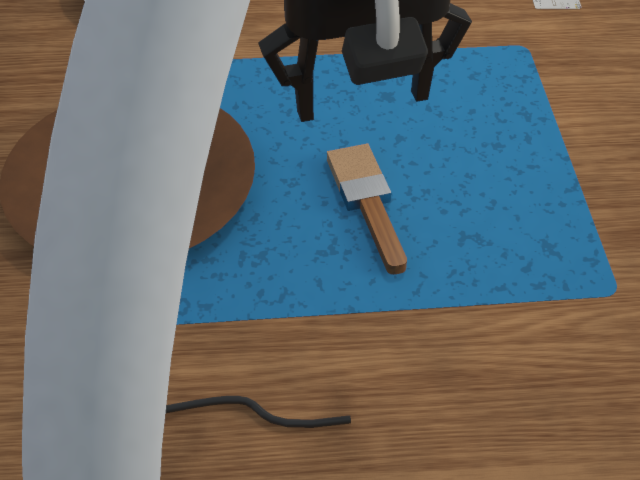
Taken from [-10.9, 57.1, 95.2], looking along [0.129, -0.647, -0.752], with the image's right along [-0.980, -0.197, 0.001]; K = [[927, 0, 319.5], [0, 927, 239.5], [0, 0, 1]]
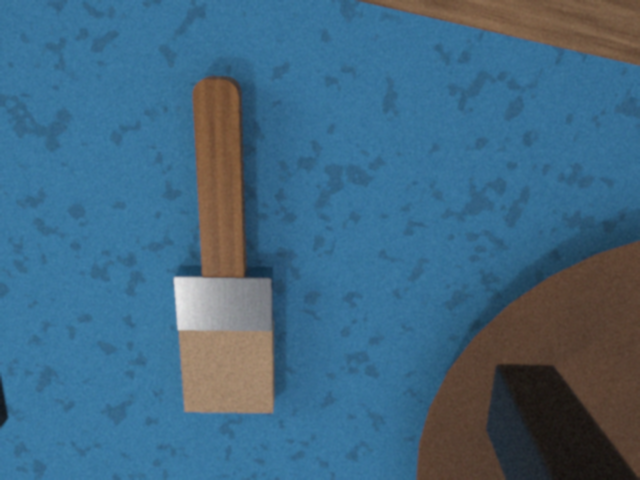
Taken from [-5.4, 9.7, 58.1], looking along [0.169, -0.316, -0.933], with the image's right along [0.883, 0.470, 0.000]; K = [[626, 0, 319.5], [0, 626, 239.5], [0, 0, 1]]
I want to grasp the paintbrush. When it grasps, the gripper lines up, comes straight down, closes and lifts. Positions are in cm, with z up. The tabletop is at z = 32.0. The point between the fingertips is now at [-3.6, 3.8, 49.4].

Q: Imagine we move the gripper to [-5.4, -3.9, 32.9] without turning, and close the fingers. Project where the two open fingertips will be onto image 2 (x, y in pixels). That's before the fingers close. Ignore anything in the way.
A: [85, 285] and [265, 290]

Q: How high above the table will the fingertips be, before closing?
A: 0.9 cm

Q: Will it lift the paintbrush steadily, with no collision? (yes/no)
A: no

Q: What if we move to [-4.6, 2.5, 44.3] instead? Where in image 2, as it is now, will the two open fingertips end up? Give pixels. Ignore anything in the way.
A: [48, 288] and [376, 297]

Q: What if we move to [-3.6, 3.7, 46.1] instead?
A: [74, 301] and [448, 311]

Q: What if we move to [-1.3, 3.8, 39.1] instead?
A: [224, 231] and [470, 238]

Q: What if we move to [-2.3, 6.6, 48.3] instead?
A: [159, 253] and [629, 265]

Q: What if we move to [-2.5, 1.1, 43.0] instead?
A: [121, 341] and [410, 348]

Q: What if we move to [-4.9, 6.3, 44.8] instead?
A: [85, 150] and [452, 160]
